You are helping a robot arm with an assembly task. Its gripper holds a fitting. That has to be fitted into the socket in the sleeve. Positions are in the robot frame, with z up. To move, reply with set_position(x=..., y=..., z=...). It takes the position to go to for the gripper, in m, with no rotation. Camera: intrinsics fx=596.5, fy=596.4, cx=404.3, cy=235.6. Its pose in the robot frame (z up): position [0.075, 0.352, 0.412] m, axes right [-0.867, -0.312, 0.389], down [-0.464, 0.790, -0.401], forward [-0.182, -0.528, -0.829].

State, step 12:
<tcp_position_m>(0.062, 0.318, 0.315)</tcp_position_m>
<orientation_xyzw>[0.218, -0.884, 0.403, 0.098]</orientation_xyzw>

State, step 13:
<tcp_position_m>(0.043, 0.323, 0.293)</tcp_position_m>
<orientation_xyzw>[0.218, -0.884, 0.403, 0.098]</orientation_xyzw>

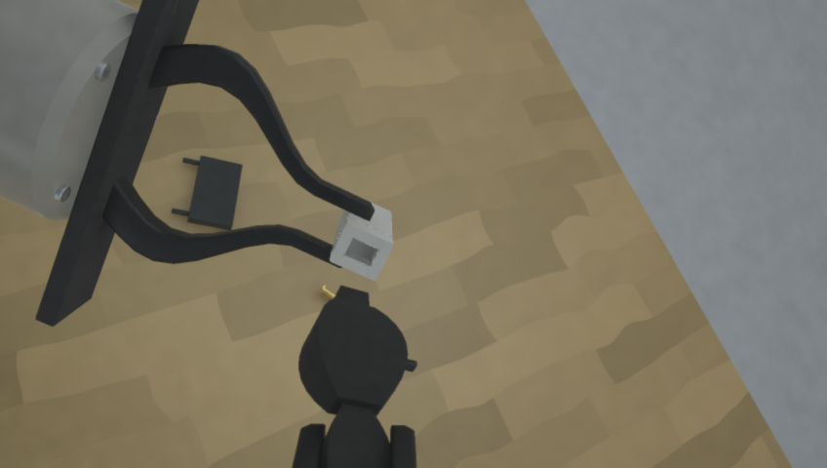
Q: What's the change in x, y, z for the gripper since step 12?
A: (-0.019, 0.005, -0.022)
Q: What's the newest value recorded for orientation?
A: [0.218, -0.884, 0.403, 0.098]
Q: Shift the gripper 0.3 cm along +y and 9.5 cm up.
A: set_position(x=0.043, y=0.326, z=0.388)
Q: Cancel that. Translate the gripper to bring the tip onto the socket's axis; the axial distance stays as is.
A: set_position(x=0.043, y=0.320, z=0.297)
